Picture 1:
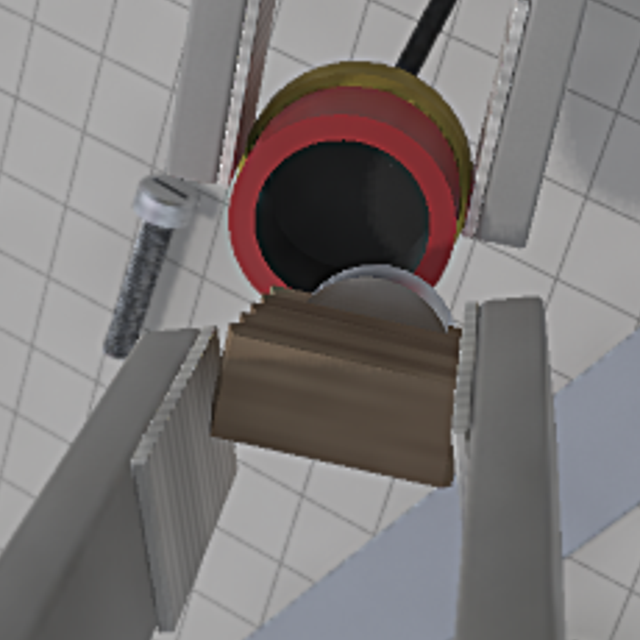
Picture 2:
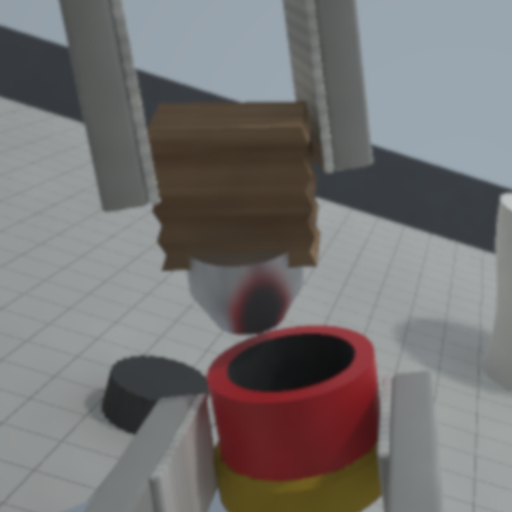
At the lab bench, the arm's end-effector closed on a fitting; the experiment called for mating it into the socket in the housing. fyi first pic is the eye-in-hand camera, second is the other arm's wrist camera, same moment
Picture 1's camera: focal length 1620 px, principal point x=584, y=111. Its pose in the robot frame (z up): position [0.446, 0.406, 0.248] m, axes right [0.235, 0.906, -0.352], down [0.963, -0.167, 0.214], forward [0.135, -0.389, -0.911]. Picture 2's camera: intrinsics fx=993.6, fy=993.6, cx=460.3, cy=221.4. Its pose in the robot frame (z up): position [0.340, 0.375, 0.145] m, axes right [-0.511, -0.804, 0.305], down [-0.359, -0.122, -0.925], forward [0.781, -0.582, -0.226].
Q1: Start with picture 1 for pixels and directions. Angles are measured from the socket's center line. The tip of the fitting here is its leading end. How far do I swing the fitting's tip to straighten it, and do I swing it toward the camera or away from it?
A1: 10°, toward the camera
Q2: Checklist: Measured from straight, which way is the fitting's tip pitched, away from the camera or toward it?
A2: The tip is pitched 10° away from the camera.
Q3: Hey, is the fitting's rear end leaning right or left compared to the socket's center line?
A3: left
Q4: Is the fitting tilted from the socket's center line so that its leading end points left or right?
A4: right
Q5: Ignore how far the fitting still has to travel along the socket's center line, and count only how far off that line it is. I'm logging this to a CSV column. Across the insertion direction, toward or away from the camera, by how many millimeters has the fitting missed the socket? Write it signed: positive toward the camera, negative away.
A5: -11
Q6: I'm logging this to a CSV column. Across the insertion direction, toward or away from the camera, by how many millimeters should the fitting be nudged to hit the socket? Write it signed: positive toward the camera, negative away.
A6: 11
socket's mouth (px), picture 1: x=342, y=224
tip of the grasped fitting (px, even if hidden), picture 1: x=383, y=334
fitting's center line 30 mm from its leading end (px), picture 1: x=349, y=390
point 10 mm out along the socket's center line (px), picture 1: x=333, y=250
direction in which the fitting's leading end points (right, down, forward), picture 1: [0.00, -0.06, 1.00]
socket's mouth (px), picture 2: x=291, y=360
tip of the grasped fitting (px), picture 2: x=250, y=315
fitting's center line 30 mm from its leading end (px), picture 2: x=234, y=166
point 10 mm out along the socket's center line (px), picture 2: x=283, y=307
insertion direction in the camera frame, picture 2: [0.08, 0.94, 0.32]
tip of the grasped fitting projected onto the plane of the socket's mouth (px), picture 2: x=254, y=336
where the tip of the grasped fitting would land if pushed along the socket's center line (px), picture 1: x=385, y=321
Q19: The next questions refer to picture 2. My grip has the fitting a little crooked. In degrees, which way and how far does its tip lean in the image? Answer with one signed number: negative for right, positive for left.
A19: 3°
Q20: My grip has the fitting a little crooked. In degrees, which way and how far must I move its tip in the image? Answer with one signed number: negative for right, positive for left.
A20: -3°
